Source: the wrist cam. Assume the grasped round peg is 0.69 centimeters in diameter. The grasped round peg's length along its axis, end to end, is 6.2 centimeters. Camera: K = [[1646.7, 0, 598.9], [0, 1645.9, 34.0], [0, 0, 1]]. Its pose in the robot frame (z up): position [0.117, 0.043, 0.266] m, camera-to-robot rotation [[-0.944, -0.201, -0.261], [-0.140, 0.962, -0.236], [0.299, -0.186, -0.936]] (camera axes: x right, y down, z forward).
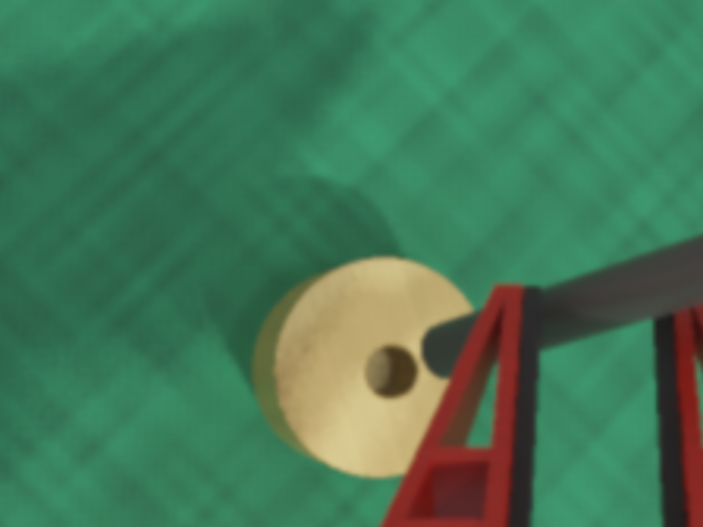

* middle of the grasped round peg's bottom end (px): (443, 351)
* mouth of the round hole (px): (392, 371)
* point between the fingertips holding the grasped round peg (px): (597, 299)
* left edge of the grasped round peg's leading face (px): (419, 349)
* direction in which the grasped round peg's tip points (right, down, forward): [-0.64, 0.32, 0.70]
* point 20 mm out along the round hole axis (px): (420, 372)
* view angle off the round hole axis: 10°
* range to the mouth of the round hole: 23.9 cm

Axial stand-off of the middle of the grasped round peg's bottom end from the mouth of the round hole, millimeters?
Hard to tell from nearly end-on: roughly 29 to 54 mm. A side view would help.
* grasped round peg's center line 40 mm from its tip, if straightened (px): (528, 349)
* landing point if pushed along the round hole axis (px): (393, 352)

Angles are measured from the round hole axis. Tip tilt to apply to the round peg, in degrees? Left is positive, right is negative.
-23°

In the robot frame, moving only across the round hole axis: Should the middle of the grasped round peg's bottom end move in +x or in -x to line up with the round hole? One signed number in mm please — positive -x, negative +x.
+0.3

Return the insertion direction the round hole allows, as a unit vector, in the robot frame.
[0.00, 0.00, -1.00]

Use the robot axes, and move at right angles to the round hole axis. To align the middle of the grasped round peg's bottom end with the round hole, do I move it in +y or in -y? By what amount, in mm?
+y, 2.6 mm

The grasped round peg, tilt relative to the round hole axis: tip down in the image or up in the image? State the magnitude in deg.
down, 10°

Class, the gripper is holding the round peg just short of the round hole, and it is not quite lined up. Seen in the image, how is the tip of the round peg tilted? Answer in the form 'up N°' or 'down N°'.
down 10°

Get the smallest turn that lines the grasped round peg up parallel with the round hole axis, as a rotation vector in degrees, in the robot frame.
[-14, 21, 0]

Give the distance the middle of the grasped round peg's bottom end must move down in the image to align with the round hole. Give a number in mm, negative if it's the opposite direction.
+2.6

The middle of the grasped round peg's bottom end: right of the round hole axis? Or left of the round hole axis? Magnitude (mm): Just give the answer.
right, 0.1 mm
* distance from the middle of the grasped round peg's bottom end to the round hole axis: 2.6 mm
